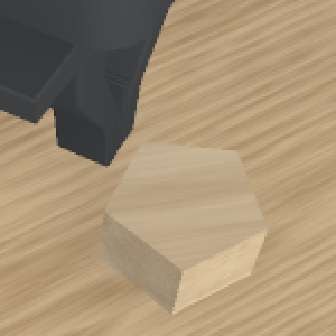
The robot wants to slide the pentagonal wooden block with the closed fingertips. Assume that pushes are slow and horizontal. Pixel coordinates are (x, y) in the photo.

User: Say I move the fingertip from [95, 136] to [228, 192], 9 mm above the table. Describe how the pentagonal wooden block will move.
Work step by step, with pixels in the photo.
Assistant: In the photo, it goes mostly right.
The center of mass is at [181, 223].
The push's line passes above the center of mass.
Pushing right, above the center of mass, turns it clockwise.
Answer: It slides, and turns clockwise by about 45° (seen from above).
